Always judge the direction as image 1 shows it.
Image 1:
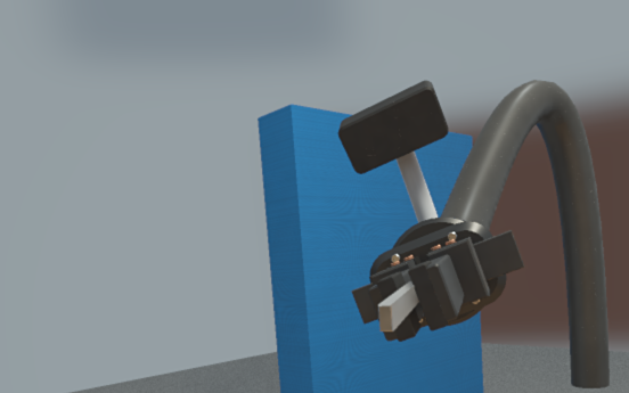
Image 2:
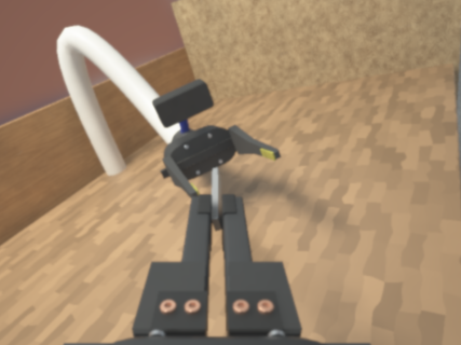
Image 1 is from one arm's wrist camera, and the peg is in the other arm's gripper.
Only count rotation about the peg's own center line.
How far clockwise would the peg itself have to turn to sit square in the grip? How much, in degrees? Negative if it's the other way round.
-16.9
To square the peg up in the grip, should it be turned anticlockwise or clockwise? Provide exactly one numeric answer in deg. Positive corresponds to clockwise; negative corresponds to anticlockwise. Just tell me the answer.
-16.9
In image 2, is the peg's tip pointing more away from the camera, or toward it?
away
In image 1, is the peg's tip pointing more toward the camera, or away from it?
toward
